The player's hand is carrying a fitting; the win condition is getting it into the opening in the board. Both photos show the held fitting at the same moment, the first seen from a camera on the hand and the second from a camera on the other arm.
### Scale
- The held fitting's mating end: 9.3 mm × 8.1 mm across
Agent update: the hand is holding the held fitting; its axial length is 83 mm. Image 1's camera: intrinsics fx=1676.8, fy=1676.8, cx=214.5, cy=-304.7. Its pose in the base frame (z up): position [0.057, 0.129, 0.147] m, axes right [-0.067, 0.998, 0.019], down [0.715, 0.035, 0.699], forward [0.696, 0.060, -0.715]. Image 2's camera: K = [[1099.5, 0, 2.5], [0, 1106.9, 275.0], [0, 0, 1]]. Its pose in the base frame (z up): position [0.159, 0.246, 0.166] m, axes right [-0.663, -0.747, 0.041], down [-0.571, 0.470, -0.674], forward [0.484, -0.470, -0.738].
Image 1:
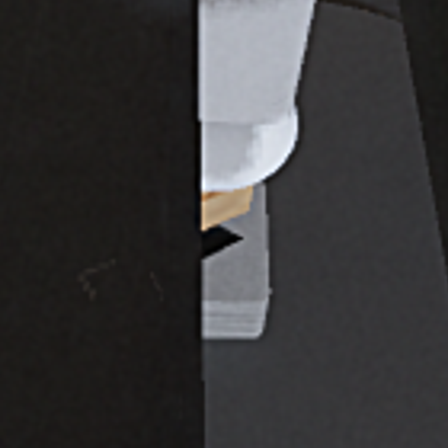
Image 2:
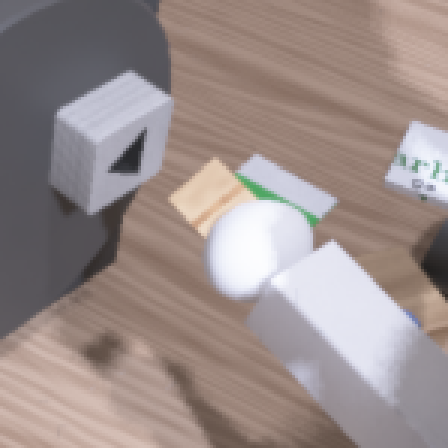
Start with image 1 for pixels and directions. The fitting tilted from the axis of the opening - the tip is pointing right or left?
left
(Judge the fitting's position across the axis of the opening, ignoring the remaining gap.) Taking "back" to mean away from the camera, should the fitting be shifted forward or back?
back
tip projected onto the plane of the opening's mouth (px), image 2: (134, 141)
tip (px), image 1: (200, 209)
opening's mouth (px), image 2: (131, 157)
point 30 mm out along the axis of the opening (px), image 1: (211, 97)
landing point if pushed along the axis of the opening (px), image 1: (193, 262)
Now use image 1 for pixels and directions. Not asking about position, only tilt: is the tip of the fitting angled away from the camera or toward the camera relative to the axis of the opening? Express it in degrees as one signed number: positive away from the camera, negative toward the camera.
-11
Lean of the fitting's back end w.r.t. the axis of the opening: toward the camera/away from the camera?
away
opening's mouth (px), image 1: (194, 237)
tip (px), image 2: (193, 184)
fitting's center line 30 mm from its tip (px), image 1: (234, 12)
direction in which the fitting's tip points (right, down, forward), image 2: [-0.60, -0.71, 0.37]
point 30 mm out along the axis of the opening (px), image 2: (280, 265)
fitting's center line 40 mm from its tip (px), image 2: (386, 384)
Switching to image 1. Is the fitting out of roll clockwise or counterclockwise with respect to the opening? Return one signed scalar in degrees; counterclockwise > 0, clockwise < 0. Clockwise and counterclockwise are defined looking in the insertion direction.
-1
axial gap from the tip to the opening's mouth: 12 mm
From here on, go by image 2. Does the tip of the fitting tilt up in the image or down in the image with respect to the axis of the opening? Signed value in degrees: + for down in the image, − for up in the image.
-10
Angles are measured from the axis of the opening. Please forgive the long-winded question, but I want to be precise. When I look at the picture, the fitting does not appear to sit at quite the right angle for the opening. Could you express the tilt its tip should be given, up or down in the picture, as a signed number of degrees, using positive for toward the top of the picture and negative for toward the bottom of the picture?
-10°
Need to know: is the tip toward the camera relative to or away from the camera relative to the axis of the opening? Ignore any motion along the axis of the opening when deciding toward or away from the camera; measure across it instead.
toward
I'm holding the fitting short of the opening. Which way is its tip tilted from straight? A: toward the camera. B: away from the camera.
A
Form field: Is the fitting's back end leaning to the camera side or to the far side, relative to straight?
The back end leans 6° to the far side.
